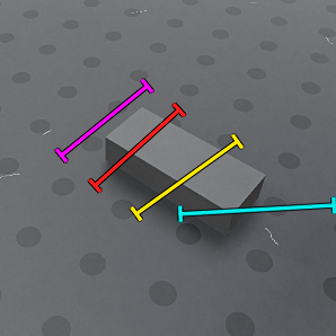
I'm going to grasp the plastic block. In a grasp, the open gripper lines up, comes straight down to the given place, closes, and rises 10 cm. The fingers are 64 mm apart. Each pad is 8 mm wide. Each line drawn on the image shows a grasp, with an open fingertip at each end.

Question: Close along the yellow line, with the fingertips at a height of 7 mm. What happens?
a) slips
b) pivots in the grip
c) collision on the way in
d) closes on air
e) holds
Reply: e
